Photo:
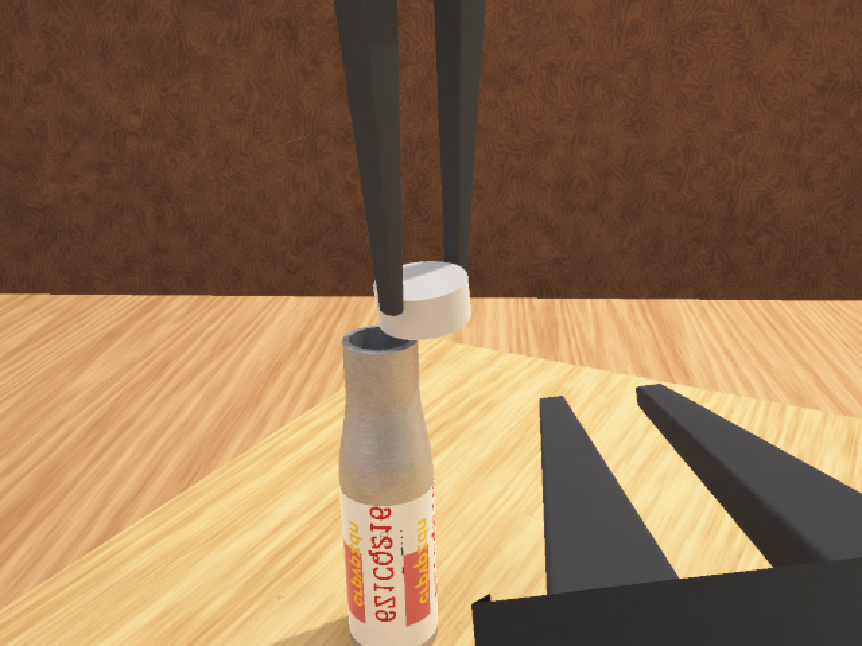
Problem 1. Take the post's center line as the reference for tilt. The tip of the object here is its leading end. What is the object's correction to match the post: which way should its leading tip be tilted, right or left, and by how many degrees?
Left, 5 degrees
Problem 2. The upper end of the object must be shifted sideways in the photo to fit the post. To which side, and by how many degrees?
Right, 5°
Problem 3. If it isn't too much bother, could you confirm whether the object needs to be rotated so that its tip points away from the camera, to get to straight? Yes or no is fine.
No
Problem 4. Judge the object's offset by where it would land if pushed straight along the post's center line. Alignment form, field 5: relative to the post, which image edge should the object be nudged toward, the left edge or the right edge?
Left edge
